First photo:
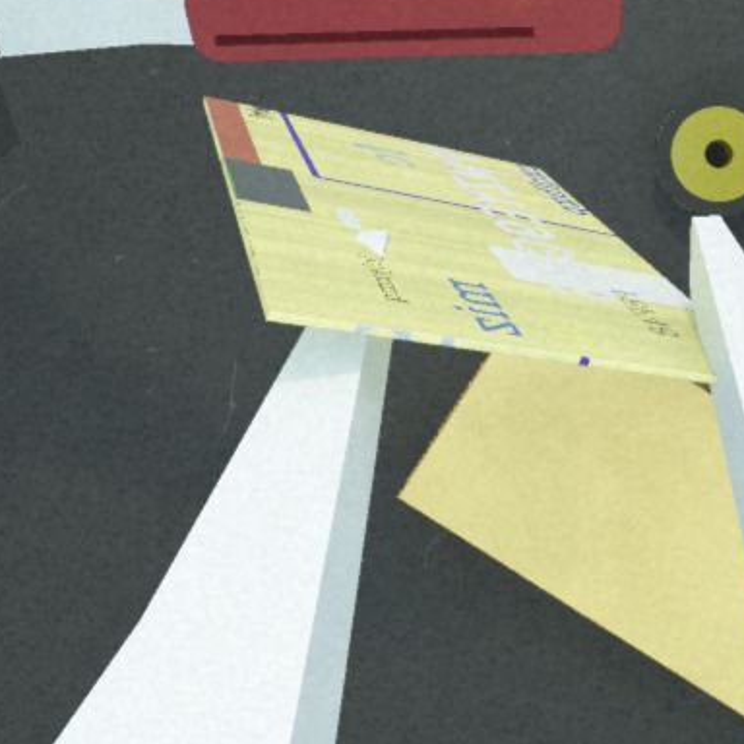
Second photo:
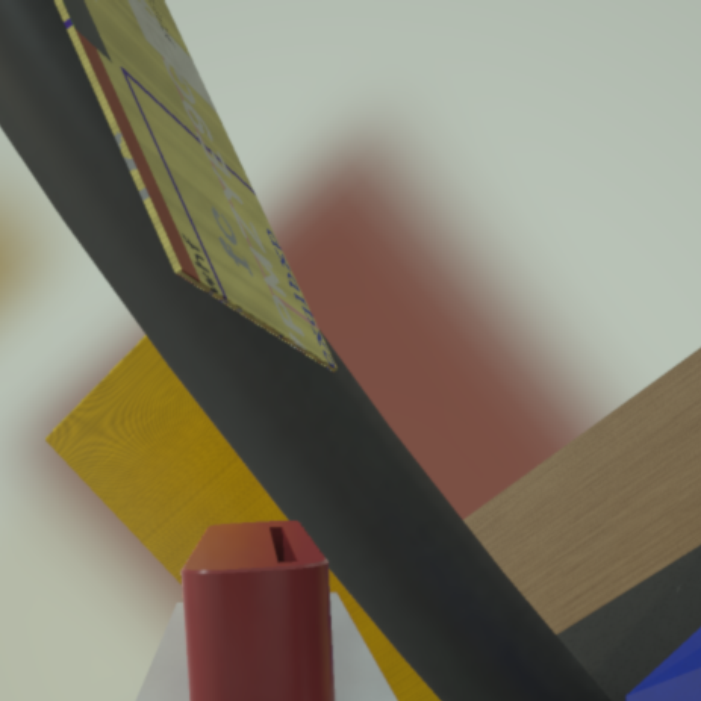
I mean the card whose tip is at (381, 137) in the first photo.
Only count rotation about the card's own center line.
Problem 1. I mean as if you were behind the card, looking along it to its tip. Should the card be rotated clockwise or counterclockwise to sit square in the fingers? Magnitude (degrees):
counterclockwise, 19°

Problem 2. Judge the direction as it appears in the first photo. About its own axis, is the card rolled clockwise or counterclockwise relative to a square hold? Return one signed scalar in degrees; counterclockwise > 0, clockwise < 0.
-19

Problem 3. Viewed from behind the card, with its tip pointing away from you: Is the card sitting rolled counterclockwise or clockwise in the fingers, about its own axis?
clockwise

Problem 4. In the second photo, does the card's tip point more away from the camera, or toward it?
toward

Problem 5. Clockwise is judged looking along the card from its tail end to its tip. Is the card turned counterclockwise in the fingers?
no
